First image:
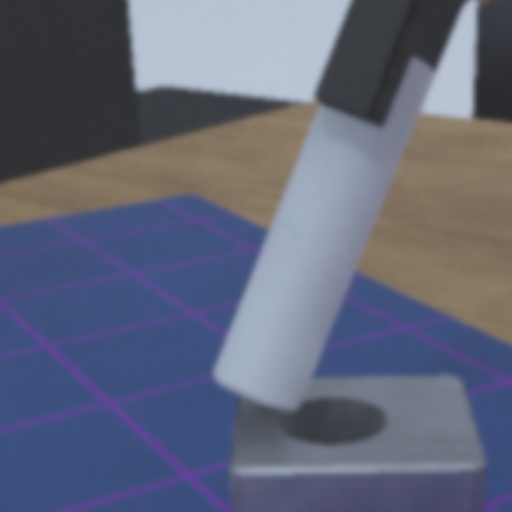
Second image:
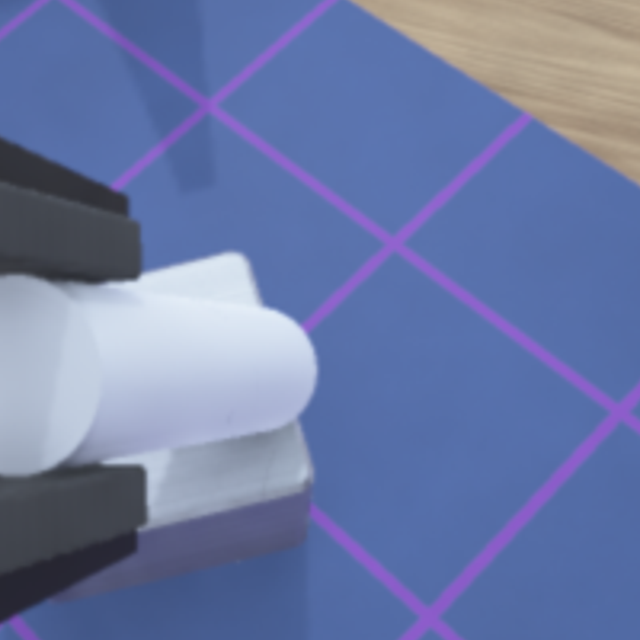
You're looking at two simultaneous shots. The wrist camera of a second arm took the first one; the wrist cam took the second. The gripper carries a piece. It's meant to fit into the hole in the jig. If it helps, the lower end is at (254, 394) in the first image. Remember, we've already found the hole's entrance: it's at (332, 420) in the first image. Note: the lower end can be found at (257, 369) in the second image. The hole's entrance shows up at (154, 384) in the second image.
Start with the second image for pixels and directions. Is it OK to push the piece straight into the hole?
Not yet. Tilt the piece's back end 21° right and 21° away from the camera, pivoting on its lower end. Move the piece 16.4 mm left and 1.8 mm away from the camera. Then push it straight in.
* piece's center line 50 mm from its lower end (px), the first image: (347, 164)
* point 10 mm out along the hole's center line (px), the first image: (332, 375)
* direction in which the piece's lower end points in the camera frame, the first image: [-0.38, 0.91, 0.15]
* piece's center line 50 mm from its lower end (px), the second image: (115, 372)
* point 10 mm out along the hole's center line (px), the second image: (147, 358)
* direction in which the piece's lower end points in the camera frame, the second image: [0.45, 0.03, 0.89]
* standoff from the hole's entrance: 4.3 mm
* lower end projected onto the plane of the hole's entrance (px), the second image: (258, 380)
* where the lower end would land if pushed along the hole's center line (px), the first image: (255, 413)
